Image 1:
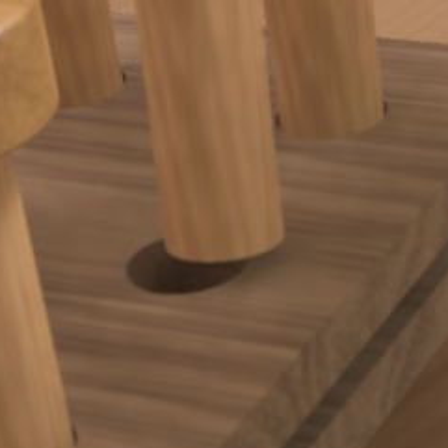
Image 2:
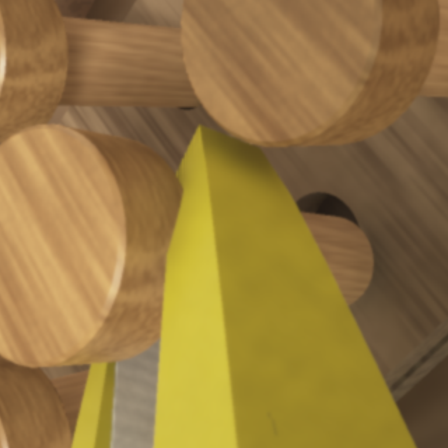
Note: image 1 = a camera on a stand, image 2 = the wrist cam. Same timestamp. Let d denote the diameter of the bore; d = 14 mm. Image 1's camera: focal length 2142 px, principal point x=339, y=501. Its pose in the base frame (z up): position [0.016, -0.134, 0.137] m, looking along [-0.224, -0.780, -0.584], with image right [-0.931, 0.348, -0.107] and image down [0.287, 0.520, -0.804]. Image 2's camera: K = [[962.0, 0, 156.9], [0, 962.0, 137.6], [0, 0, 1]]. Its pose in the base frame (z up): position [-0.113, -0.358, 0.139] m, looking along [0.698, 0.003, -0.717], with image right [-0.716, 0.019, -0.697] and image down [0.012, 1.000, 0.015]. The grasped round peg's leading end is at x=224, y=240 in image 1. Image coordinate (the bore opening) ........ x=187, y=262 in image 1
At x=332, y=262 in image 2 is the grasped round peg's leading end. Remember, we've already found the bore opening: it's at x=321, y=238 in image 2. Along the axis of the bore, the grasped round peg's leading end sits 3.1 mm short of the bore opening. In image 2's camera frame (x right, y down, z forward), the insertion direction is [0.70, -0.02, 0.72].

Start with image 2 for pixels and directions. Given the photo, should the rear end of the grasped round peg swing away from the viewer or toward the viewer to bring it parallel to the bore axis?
Away
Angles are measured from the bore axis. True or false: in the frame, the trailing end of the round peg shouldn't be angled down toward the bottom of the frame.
False
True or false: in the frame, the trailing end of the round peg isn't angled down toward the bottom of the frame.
True
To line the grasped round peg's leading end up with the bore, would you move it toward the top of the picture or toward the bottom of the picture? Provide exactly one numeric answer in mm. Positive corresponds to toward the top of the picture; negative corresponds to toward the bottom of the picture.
4
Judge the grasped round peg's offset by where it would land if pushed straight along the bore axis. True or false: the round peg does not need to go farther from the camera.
False
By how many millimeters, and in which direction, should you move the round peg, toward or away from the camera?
3 mm away from the camera
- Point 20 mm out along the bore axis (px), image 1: x=159, y=99
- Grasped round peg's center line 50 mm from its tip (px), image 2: x=93, y=247
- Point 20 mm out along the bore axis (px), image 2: x=235, y=252
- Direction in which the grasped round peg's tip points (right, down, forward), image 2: [0.64, 0.13, 0.76]
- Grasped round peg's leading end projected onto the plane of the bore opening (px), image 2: x=343, y=259
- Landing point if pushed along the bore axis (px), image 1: x=228, y=264
